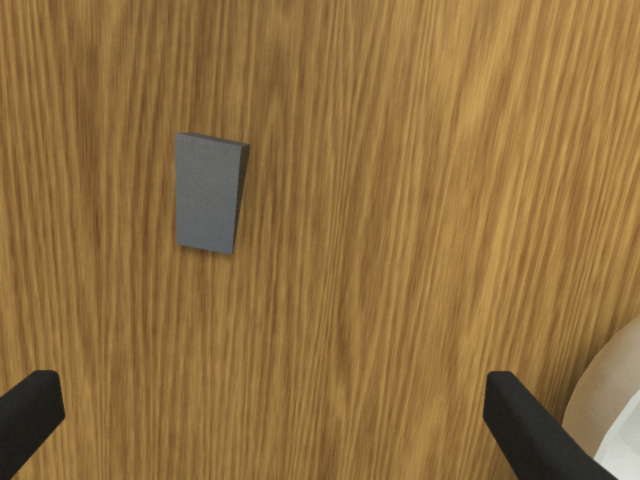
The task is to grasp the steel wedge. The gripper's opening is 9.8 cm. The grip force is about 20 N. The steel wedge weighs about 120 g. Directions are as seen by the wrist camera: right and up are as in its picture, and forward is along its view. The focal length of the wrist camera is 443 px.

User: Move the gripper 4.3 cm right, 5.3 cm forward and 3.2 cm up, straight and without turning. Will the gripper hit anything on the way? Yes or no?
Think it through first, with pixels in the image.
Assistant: Path of the gripper's tip: [273, 396] to [412, 251]
Height above the table: 9.5 cm to 3.6 cm
Nothing is in the way.
Answer: No

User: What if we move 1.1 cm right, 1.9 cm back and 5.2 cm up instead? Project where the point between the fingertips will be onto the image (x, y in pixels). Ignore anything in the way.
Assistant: [322, 159]

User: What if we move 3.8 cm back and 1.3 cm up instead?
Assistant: [247, 399]

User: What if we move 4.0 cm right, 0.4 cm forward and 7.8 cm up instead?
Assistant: [439, 66]

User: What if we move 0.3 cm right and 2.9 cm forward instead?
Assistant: [293, 361]

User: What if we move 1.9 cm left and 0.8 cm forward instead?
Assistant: [203, 384]

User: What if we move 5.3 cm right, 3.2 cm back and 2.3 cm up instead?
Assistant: [581, 320]

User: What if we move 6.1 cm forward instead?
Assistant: [291, 337]
